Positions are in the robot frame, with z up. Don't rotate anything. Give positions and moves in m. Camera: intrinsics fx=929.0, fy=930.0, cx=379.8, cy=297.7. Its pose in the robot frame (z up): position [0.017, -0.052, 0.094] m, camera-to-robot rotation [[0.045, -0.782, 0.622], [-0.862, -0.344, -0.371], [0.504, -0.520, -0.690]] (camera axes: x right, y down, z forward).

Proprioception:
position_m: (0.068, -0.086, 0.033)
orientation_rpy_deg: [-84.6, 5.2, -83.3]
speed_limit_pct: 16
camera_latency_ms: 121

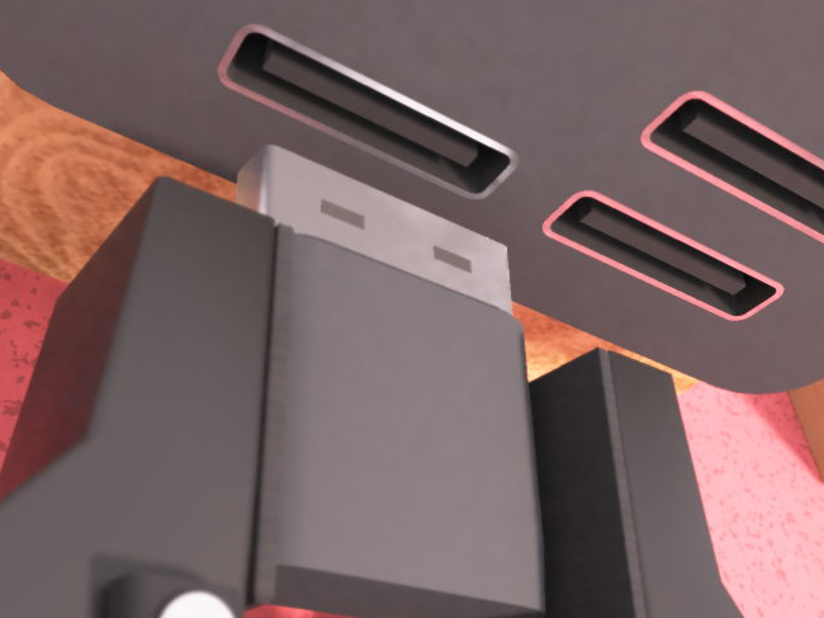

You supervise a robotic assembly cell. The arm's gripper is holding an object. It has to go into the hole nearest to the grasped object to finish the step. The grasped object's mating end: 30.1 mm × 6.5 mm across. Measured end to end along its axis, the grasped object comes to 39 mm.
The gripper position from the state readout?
(0.068, -0.086, 0.033)
